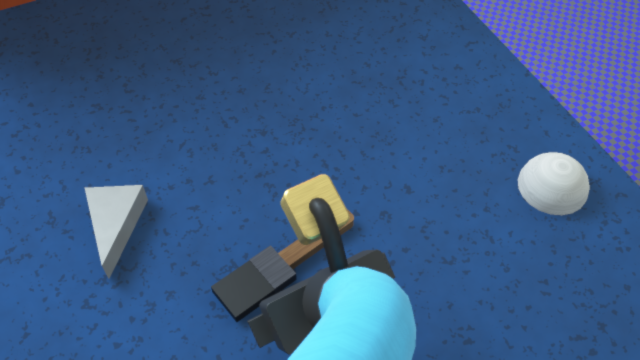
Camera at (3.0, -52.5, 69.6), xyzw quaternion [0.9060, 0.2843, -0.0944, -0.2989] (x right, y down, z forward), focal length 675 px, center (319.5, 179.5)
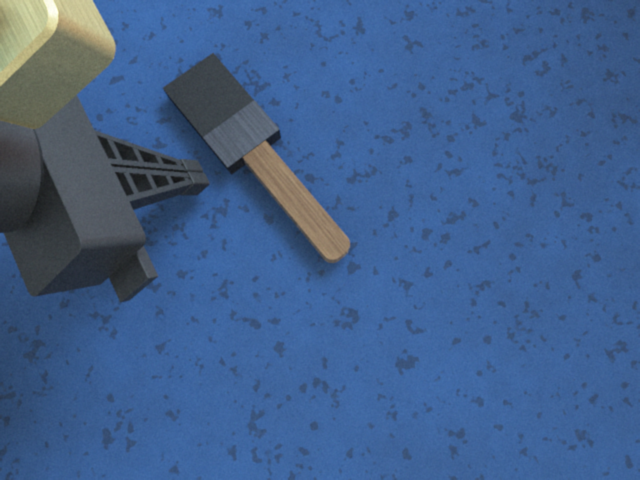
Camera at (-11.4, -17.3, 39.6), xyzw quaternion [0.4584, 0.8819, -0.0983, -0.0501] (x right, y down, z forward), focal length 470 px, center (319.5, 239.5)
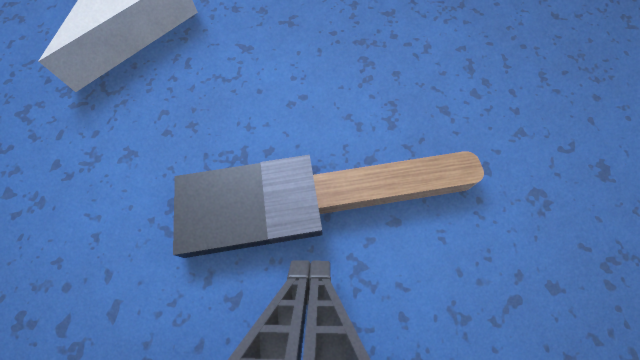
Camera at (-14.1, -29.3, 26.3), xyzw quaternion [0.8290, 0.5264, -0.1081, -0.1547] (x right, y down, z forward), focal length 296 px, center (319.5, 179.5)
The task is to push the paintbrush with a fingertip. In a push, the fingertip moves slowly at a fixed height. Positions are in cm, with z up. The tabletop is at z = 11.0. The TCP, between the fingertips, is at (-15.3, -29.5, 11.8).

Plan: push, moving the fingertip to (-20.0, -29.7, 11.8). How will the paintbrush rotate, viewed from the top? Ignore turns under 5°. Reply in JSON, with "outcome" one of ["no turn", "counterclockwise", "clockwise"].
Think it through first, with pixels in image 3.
The push goes from (310, 273) to (270, 191).
In image 3, it goes mostly up.
The center of mass is at (307, 196).
The push's line passes left of the center of mass.
Pushing up, left of the center of mass, turns it clockwise.
Answer: {"outcome": "clockwise"}
